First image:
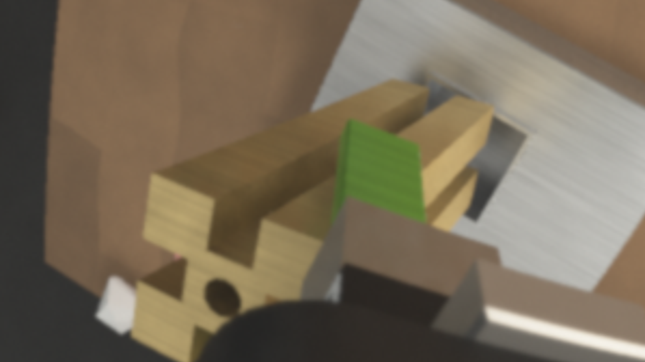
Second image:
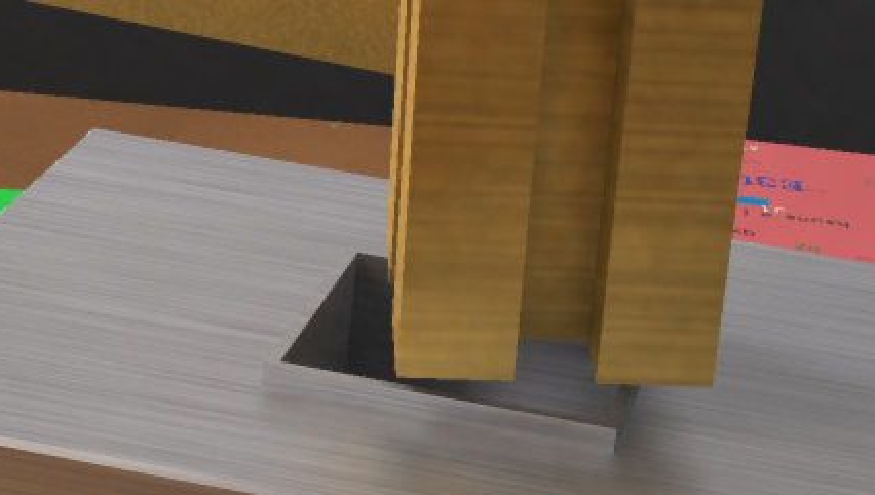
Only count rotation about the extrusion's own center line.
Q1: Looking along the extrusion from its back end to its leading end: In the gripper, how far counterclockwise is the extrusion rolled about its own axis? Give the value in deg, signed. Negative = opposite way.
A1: 15
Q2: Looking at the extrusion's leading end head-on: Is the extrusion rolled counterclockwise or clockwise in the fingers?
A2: Clockwise
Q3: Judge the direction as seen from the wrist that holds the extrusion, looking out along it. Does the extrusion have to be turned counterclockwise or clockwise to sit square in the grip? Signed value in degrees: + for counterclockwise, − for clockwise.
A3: -15
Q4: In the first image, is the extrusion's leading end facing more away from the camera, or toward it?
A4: Away
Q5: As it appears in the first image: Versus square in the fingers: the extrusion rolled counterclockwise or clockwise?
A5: Counterclockwise
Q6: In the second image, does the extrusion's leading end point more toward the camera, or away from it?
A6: Away
